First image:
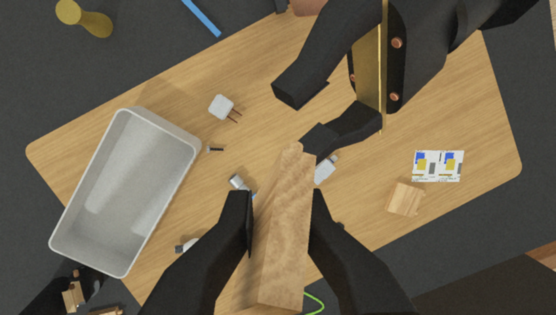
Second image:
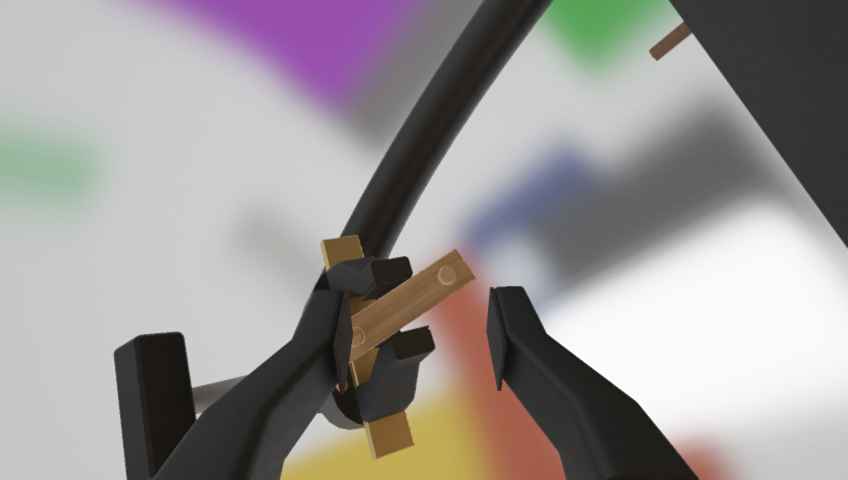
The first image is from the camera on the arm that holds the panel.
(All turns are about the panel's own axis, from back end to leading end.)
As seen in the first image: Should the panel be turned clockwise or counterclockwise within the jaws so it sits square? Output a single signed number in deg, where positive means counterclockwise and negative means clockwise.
17
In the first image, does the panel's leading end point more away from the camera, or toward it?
away
